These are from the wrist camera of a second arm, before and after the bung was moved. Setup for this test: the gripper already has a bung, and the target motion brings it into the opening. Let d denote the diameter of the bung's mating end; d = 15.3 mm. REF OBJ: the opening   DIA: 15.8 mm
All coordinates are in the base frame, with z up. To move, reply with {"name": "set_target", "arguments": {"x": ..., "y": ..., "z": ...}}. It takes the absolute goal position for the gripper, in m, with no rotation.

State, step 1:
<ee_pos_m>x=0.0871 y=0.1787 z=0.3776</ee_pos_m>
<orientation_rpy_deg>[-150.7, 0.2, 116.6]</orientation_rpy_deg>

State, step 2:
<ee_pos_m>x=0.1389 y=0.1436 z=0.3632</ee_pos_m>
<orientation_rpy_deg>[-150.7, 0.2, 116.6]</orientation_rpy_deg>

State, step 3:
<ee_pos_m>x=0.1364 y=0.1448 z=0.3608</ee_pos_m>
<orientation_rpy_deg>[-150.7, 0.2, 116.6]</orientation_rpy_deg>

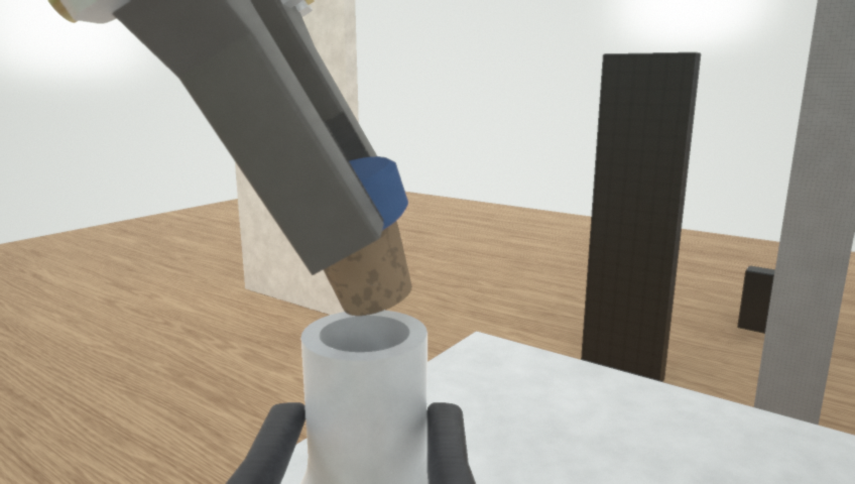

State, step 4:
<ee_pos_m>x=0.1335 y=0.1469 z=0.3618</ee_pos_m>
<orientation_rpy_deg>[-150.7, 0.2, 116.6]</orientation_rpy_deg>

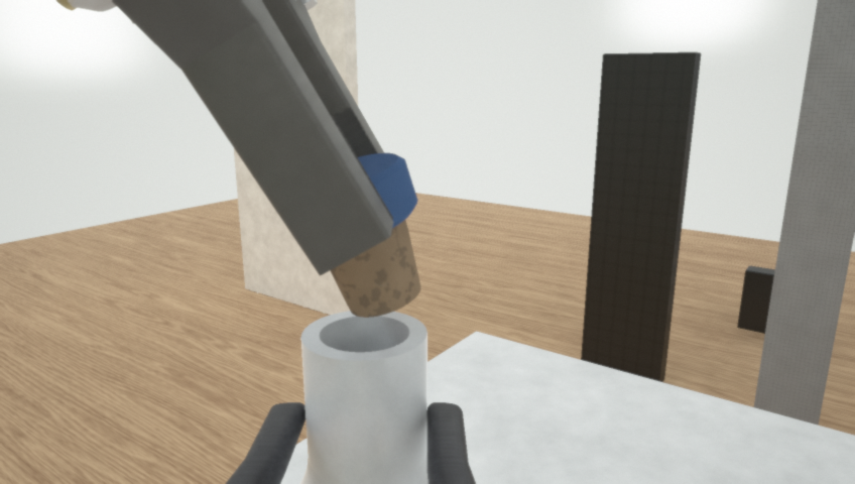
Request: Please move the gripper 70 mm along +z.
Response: {"name": "set_target", "arguments": {"x": 0.1335, "y": 0.1469, "z": 0.4318}}

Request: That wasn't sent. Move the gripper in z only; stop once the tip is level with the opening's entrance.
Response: {"name": "set_target", "arguments": {"x": 0.1335, "y": 0.1469, "z": 0.3562}}
